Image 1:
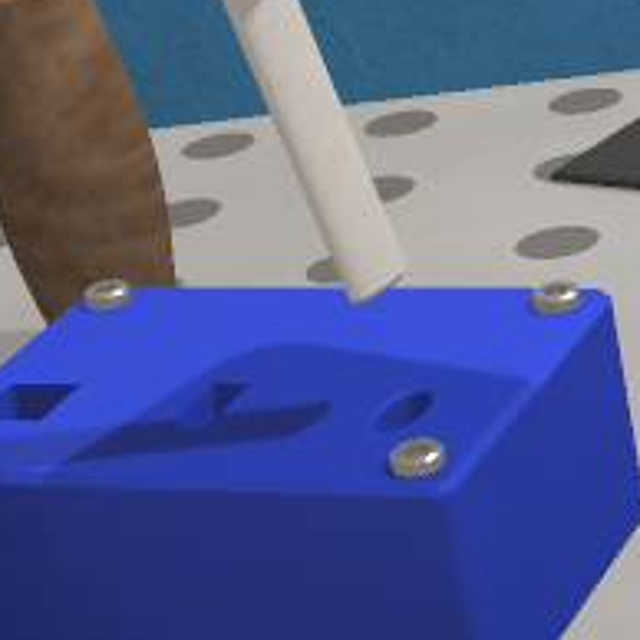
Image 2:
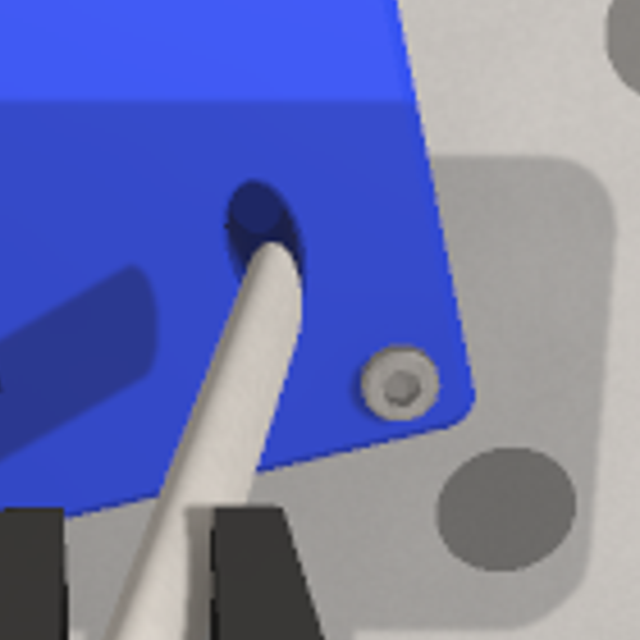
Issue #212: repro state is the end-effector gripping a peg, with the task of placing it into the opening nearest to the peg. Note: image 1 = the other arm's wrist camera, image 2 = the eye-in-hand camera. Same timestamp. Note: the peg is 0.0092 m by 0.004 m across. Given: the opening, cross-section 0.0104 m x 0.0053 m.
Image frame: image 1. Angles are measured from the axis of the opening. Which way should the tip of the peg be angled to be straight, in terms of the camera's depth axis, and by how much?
Away from the camera, 6°
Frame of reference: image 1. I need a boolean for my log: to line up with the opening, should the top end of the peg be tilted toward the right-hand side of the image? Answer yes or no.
yes
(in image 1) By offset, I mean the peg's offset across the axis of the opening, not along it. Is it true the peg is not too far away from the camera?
No
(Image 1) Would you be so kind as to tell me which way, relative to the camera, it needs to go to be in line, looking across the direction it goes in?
Toward the camera
